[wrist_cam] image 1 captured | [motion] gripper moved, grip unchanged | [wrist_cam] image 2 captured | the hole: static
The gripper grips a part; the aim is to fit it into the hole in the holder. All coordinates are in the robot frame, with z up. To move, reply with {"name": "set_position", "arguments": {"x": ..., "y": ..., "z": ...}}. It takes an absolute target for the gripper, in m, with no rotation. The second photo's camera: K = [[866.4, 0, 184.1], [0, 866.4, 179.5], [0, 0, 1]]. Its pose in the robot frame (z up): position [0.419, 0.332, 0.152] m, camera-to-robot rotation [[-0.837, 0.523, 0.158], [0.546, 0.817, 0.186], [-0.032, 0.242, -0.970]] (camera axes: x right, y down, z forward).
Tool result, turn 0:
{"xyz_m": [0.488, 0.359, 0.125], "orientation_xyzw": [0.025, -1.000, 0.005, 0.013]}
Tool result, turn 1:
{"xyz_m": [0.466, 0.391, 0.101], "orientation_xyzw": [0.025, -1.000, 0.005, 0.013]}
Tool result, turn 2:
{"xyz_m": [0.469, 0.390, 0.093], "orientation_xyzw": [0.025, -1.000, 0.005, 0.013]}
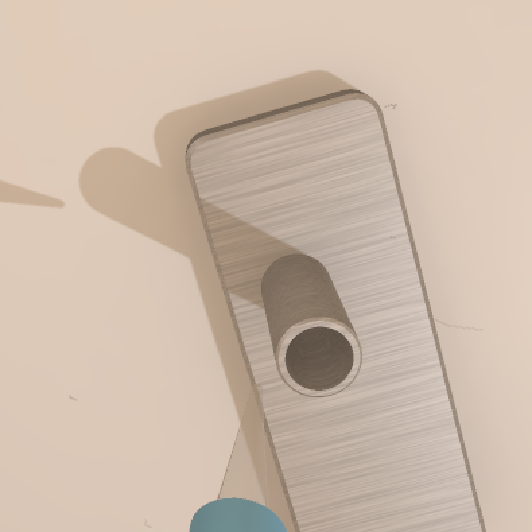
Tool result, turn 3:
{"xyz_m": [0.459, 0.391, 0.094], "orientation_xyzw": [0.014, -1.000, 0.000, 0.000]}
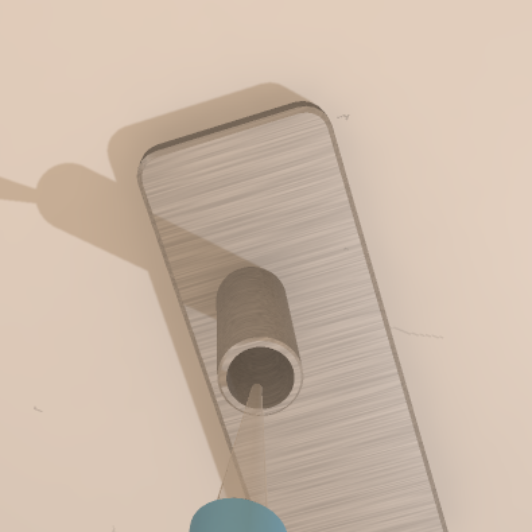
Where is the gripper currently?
[0.459, 0.391, 0.094]
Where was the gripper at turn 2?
[0.469, 0.390, 0.093]
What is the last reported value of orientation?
[0.014, -1.000, 0.000, 0.000]
